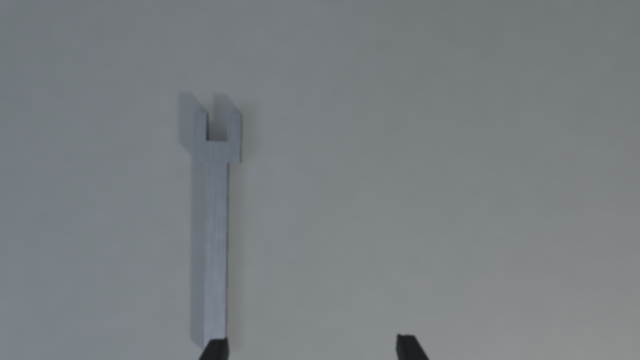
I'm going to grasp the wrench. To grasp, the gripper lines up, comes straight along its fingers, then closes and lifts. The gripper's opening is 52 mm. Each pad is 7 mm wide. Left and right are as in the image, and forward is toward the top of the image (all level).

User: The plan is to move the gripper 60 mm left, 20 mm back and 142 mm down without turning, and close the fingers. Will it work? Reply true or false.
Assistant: true
